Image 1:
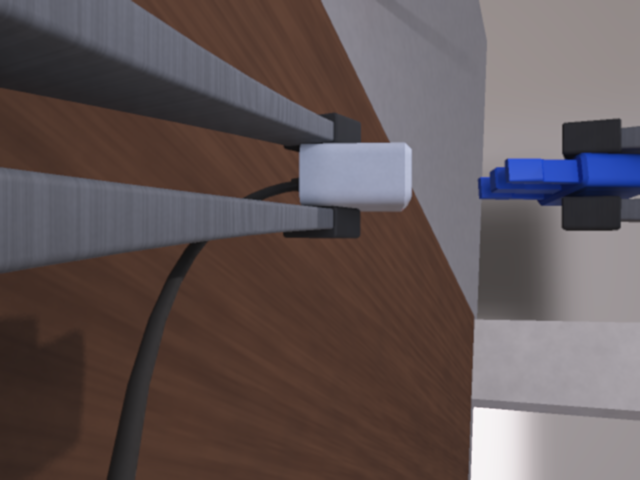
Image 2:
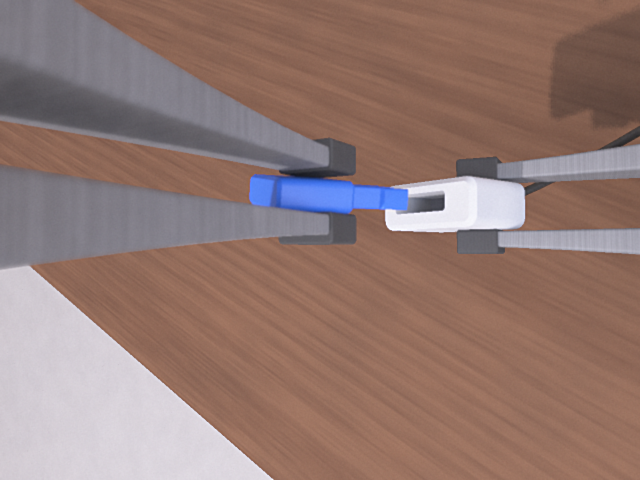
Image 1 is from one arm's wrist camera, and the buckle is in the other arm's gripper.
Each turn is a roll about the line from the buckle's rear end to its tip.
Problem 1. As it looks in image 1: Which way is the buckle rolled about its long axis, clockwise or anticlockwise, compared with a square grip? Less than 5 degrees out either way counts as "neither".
anticlockwise
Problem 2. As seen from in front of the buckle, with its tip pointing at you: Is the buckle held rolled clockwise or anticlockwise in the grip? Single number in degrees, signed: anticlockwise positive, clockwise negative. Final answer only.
+10
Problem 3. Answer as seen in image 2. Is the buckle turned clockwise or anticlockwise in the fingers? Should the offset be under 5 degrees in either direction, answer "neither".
clockwise
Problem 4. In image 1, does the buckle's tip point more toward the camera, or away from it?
toward
